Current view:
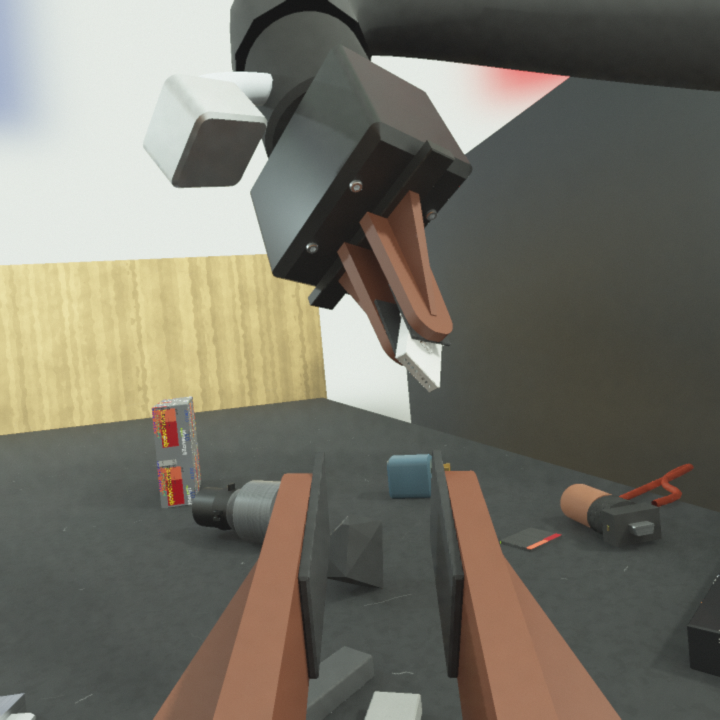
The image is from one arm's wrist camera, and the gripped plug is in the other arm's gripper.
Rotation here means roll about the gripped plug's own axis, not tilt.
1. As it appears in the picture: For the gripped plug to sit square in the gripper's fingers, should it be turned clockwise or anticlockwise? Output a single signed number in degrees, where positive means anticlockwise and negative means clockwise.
15

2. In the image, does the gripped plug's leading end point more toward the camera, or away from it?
Toward

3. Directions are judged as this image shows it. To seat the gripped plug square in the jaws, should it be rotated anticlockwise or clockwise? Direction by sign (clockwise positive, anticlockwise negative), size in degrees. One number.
-15
